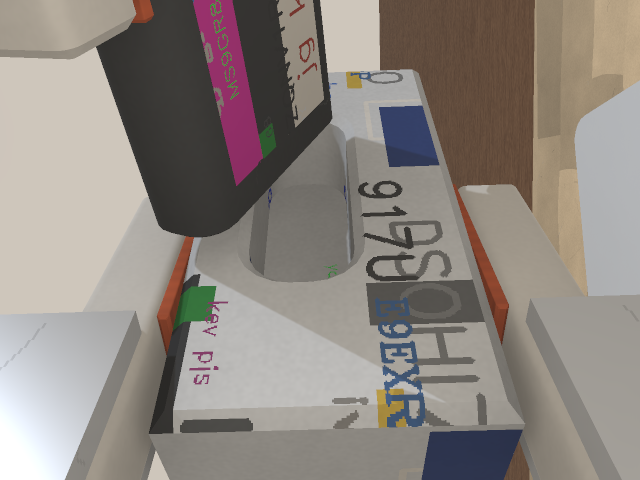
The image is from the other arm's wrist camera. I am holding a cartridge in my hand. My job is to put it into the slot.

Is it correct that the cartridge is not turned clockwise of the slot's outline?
No
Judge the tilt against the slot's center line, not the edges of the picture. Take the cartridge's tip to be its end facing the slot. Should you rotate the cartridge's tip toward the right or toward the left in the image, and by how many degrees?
Toward the left, 4°
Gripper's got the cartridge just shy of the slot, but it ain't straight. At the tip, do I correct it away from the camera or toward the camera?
Away
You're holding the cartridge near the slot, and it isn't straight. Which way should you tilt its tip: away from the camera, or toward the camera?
away
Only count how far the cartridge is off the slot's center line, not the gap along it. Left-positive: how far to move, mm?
-7.1 mm
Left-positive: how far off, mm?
7.1 mm
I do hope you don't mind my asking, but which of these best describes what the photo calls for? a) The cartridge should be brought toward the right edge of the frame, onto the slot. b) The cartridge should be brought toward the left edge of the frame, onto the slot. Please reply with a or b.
a
